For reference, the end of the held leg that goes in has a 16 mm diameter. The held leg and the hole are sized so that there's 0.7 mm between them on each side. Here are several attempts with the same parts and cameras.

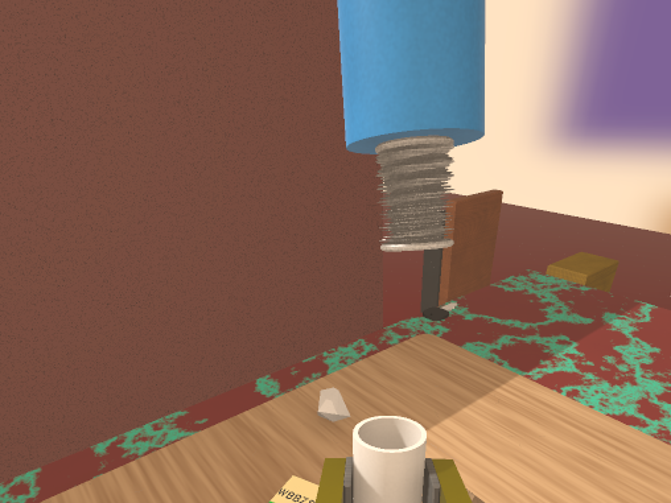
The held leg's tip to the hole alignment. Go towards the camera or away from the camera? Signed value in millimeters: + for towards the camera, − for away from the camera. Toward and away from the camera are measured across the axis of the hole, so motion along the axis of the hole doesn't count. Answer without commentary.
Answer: -7
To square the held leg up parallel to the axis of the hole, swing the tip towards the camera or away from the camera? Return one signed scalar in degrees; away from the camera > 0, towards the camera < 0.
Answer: 4
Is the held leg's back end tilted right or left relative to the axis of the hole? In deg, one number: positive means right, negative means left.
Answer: -5

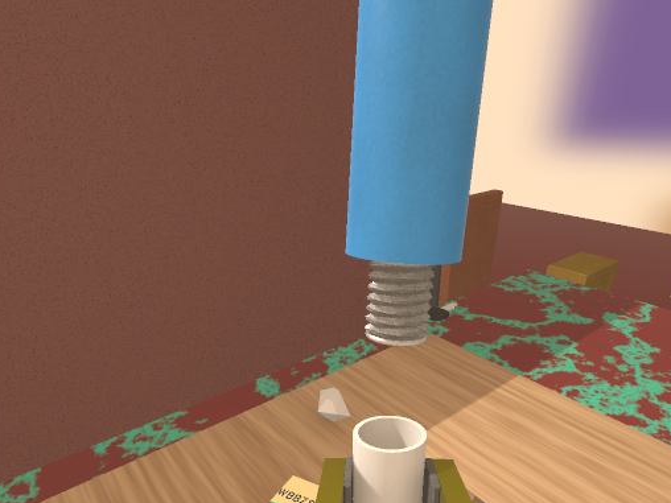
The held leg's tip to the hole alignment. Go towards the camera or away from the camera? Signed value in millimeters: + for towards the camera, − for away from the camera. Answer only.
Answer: 2
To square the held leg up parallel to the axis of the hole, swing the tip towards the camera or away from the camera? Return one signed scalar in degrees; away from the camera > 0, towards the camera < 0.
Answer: 1
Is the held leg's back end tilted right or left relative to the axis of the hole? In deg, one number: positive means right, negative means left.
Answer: 3

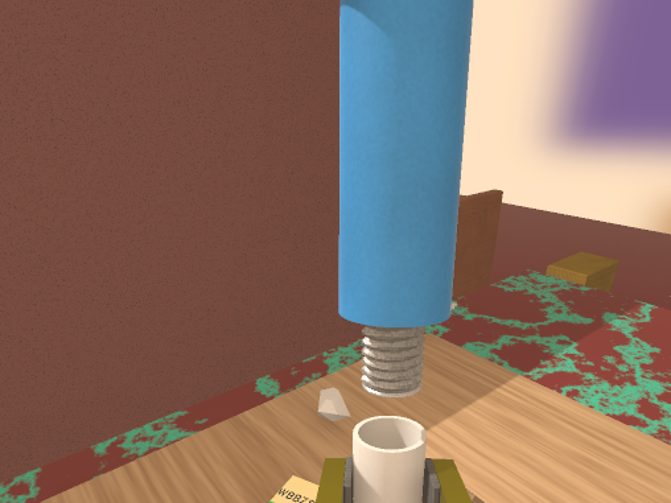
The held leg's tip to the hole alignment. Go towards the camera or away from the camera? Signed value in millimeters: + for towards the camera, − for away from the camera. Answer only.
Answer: 0
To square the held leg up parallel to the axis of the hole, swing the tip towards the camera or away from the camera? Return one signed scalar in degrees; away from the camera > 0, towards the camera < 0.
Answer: 0
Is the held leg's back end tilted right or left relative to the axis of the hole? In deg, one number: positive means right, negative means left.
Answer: 0

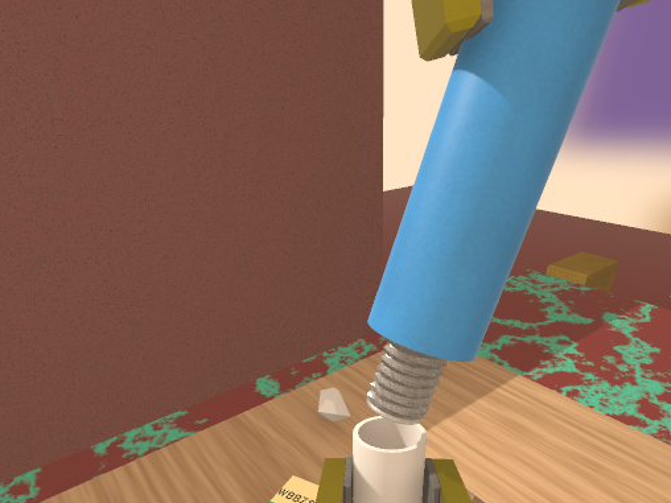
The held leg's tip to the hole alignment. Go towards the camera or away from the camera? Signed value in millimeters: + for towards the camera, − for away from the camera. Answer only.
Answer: -5
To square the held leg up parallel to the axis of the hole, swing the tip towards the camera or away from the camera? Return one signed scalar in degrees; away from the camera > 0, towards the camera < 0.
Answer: 3
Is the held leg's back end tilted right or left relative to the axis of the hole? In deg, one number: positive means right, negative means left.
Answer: 16

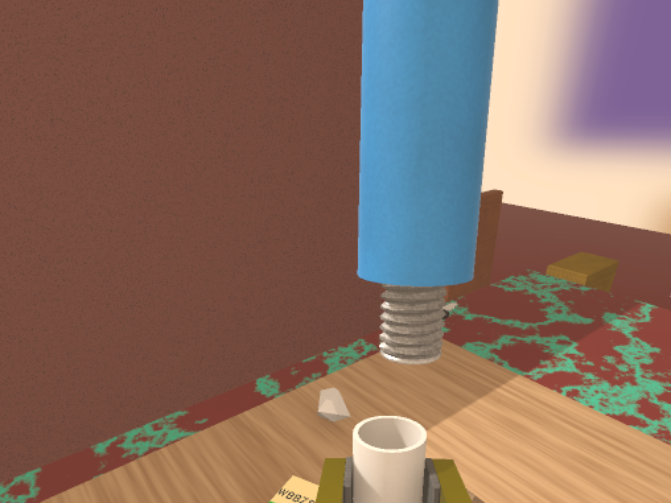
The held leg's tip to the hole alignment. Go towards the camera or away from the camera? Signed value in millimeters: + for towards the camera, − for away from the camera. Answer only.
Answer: 1
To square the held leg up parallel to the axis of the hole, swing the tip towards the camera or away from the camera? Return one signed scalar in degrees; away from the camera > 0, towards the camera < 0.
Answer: 0
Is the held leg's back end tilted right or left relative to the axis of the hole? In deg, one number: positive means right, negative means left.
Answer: 0

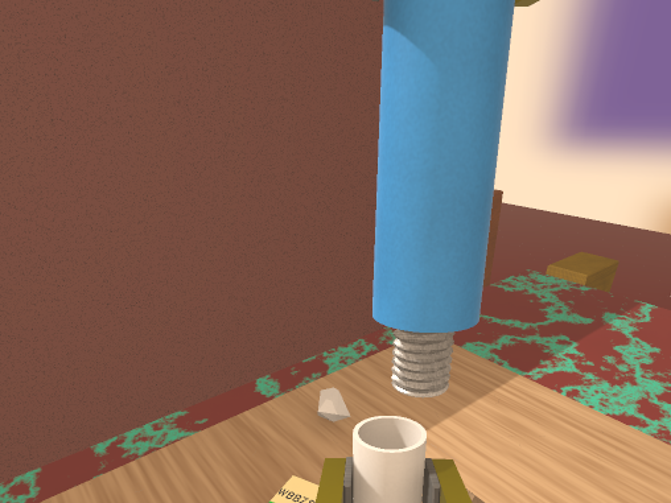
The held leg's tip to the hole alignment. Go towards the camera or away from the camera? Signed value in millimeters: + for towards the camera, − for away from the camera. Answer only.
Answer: 6
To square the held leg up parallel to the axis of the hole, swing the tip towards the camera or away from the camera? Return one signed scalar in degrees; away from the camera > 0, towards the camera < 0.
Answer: -2
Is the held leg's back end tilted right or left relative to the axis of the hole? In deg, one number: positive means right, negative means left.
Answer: 0
